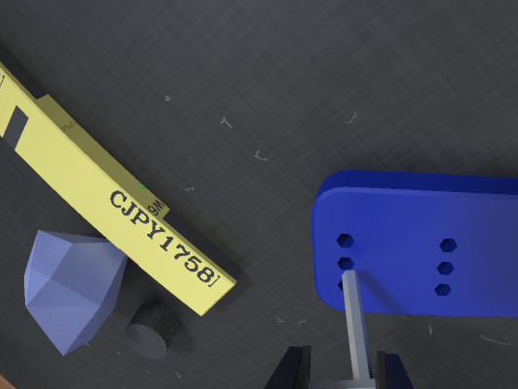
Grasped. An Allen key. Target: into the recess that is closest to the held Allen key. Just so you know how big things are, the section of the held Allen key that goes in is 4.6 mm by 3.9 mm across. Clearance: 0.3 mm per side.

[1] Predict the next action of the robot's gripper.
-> Tilt the Allen key's back end 12 degrees to the left and 8 degrees nearer to the camera, pivoting on its tip. Roll it 4 degrees anticlockwise, as seen from its back end. Shift the Allen key 2 mm to the left and 1 mm further from the camera. Then guide it straight in.
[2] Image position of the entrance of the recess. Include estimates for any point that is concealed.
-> (345, 263)
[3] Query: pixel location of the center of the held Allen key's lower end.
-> (349, 274)
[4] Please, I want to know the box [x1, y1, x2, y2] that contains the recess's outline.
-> [337, 257, 354, 270]
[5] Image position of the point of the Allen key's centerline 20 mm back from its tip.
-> (357, 331)
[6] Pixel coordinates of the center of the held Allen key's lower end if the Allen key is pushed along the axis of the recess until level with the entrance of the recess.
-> (352, 260)
